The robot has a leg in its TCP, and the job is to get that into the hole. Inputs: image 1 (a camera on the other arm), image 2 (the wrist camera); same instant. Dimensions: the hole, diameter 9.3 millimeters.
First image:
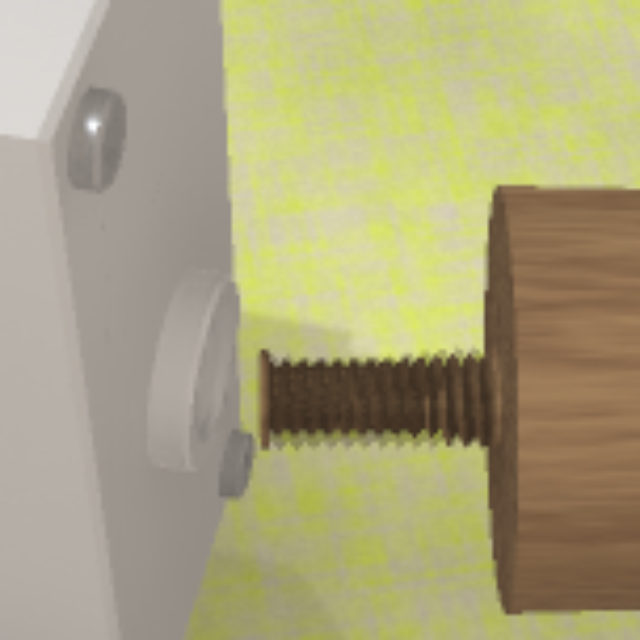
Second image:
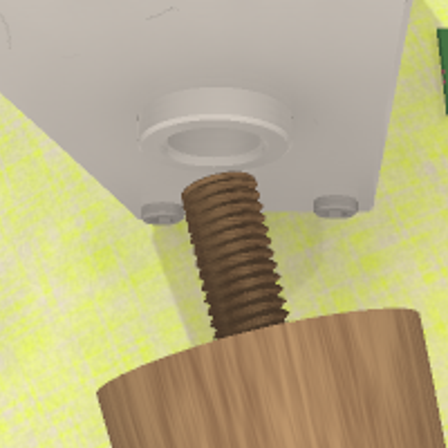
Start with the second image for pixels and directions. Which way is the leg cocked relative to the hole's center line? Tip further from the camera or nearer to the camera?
further
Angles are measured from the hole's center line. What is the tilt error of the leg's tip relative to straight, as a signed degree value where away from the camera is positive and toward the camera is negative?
+3°
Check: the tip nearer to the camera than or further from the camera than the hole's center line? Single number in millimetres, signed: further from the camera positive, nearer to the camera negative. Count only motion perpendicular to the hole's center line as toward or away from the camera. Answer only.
2.2
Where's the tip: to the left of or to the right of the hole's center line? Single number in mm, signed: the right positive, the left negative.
0.5
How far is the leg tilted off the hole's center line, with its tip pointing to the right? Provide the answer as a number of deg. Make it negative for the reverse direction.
-13
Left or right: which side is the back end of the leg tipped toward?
Right
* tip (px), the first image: [260, 399]
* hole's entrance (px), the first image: [215, 374]
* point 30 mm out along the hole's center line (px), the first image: [614, 452]
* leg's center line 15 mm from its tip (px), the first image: [459, 398]
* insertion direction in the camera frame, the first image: [-0.96, -0.17, 0.24]
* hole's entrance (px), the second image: [214, 148]
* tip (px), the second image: [217, 186]
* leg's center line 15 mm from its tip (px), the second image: [251, 324]
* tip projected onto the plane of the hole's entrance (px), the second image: [218, 155]
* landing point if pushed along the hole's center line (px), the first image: [217, 391]
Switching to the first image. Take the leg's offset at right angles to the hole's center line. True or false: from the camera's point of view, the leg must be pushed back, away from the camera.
False
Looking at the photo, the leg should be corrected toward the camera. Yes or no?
Yes
